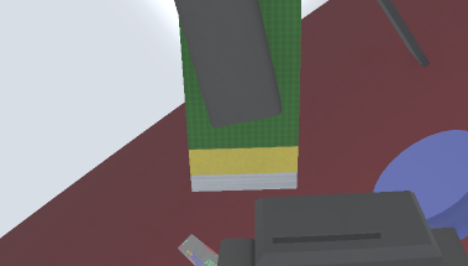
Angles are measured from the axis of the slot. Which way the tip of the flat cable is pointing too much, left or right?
It points too much to the left.
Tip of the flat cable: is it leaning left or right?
Left.
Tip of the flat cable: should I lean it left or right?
Right.
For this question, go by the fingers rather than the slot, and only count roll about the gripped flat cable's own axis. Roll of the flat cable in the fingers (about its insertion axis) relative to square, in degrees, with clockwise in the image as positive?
-2.3°
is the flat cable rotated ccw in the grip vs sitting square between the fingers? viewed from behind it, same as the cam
yes
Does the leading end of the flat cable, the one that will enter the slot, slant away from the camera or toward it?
away
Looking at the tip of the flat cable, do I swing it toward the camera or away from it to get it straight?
Toward
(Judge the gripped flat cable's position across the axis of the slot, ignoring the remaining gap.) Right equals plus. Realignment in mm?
17.3 mm
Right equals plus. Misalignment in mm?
-17.3 mm
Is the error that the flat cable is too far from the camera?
Yes
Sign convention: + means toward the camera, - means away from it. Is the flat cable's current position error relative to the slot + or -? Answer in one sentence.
The error is -.
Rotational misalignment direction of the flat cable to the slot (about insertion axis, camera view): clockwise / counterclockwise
counterclockwise
